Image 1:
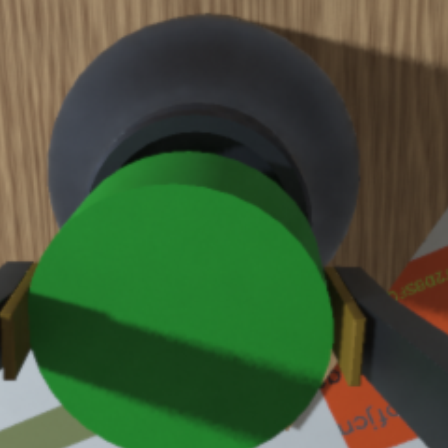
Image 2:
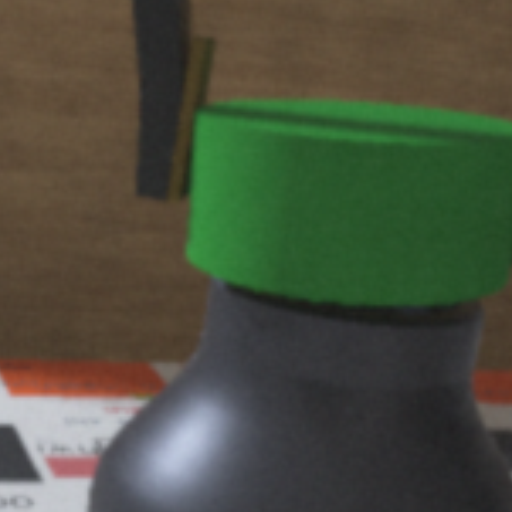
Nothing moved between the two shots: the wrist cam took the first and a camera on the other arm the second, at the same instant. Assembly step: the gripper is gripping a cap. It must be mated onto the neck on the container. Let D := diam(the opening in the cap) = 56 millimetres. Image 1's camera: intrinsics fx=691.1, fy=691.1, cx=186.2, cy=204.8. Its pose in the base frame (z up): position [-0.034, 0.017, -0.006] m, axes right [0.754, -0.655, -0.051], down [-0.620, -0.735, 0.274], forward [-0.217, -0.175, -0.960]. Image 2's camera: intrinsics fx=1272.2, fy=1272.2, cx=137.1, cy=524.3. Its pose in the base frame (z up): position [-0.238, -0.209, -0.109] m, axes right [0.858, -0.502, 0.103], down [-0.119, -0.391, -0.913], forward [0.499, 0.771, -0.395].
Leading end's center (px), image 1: [190, 278]
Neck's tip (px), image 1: [196, 225]
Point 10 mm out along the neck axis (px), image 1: [194, 239]
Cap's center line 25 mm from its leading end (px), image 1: [177, 329]
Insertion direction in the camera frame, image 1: [0.05, -0.27, 0.96]
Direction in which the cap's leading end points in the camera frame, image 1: [0.10, -0.30, 0.95]
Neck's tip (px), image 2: [347, 284]
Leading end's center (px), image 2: [345, 264]
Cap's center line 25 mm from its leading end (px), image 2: [361, 127]
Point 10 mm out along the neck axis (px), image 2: [356, 234]
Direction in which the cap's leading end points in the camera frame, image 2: [-0.05, 0.91, 0.41]
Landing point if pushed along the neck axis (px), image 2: [340, 295]
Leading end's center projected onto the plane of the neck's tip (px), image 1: [191, 268]

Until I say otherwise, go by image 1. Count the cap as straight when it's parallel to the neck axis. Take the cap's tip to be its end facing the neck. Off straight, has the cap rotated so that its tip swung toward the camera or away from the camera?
Toward the camera

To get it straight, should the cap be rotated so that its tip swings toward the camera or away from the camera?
Away from the camera

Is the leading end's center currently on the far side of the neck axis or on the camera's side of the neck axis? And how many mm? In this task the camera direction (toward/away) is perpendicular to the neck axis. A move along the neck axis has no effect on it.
Far side, 10.9 mm

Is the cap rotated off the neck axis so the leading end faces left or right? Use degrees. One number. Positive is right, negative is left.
3

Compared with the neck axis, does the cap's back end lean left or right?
Left
